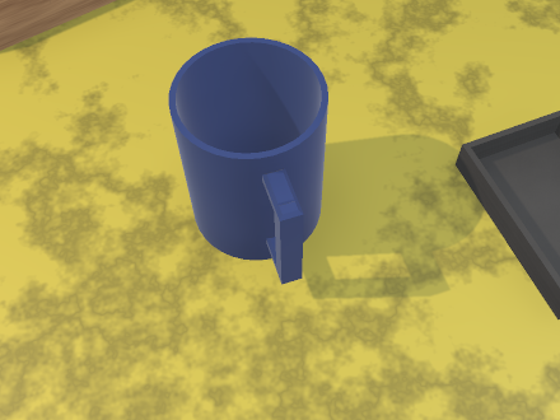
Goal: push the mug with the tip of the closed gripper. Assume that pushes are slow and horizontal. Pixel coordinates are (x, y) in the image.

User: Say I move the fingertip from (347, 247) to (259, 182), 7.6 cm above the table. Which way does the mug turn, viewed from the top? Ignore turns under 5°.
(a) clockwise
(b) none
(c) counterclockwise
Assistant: a
